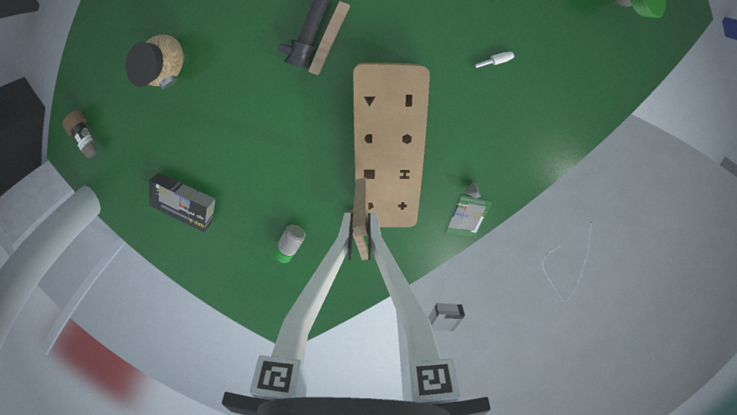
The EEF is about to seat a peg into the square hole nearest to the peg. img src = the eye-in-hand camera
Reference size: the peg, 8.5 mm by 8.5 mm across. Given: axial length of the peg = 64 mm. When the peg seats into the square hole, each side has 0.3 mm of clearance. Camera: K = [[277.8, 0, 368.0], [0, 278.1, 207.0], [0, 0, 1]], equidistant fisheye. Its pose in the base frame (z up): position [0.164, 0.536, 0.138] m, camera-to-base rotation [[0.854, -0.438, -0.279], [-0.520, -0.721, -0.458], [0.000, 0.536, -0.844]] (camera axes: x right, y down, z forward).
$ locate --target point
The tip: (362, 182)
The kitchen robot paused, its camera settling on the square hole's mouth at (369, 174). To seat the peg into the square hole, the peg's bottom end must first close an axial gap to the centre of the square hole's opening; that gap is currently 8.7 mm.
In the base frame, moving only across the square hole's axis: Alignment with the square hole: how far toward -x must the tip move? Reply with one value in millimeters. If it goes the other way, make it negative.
-7

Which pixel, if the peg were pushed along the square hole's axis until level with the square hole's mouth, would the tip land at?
(362, 177)

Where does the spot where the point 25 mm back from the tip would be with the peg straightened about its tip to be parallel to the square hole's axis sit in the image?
(361, 197)

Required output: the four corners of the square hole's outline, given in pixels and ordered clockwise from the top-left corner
(363, 169), (374, 169), (374, 179), (364, 179)

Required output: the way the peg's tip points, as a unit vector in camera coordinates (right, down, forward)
[0.00, -0.56, 0.83]

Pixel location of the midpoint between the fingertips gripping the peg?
(360, 219)

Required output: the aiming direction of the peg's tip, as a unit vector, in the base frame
[0.01, 0.02, -1.00]

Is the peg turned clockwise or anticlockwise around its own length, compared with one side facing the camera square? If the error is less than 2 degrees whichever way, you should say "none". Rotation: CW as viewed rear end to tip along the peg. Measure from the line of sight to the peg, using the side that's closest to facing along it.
anticlockwise

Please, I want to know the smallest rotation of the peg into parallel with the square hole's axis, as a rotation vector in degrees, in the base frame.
[-1, 1, 0]

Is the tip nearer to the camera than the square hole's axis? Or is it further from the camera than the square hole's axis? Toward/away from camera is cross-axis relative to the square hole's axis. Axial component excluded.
further

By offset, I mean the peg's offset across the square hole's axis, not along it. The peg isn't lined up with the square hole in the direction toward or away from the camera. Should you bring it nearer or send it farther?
Nearer

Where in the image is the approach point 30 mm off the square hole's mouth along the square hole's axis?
(369, 191)

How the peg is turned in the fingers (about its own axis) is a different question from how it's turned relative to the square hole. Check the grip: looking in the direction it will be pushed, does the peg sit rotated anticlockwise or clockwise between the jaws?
It sits rotated anticlockwise between the jaws.

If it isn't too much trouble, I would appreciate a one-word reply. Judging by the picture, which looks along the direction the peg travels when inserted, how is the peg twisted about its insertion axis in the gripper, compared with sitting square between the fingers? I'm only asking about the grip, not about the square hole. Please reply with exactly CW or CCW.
CCW
